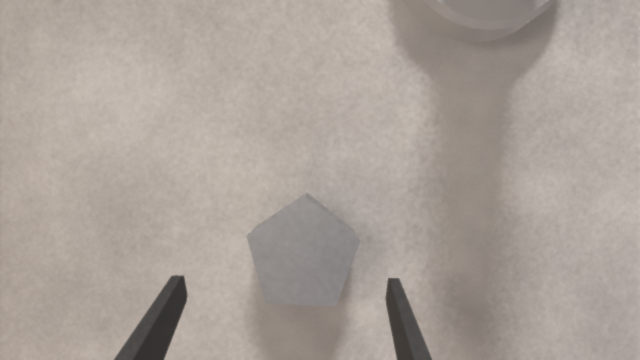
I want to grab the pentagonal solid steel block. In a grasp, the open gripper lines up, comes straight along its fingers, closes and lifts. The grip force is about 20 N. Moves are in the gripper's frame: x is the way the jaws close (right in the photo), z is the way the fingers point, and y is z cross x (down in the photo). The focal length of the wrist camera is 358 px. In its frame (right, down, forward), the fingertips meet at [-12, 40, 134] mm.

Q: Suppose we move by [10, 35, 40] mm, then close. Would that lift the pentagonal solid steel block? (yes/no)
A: yes

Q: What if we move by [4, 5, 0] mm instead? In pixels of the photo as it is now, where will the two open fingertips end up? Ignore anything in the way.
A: [197, 295] and [394, 298]

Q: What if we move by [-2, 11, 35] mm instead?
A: [208, 250] and [366, 252]
